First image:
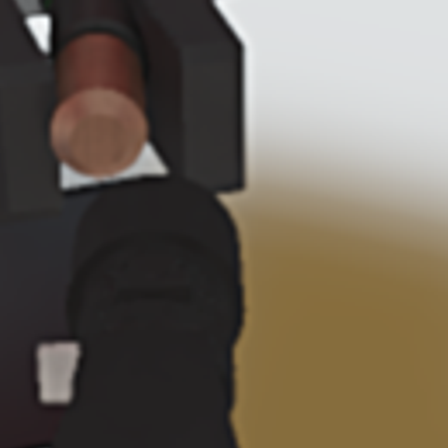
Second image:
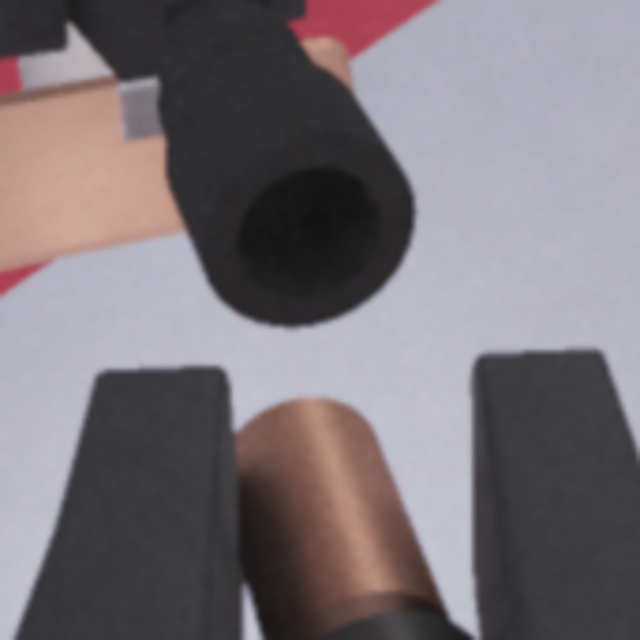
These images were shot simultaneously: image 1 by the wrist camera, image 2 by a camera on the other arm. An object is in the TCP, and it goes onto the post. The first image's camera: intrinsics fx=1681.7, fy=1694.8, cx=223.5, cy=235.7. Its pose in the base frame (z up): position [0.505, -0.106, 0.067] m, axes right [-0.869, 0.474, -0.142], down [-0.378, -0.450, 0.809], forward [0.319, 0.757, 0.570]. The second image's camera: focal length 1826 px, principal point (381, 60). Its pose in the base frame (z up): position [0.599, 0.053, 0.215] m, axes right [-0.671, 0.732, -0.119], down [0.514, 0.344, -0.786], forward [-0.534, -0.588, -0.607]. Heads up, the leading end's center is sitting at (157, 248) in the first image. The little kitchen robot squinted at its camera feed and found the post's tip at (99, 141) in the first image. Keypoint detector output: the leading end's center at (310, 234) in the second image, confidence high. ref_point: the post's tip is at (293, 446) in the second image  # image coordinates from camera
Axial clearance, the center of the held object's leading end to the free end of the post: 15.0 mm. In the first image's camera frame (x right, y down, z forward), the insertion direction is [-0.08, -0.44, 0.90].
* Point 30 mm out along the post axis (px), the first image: (102, 310)
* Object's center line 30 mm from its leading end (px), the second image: (200, 27)
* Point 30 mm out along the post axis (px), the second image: (198, 165)
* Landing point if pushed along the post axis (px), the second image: (374, 384)
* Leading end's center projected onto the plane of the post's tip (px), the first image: (150, 170)
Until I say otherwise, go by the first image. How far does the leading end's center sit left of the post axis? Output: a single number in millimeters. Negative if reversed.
-4
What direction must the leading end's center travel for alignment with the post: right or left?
Left
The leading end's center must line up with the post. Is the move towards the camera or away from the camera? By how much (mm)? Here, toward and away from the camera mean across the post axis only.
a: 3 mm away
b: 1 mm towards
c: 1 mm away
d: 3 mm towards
d
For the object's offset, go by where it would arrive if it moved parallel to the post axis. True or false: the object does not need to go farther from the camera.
True
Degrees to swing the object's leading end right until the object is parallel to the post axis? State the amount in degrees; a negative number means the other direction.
-3
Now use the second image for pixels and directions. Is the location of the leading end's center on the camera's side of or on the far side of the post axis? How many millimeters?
Camera's side, 2 mm
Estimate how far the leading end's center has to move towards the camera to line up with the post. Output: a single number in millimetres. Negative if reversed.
-2
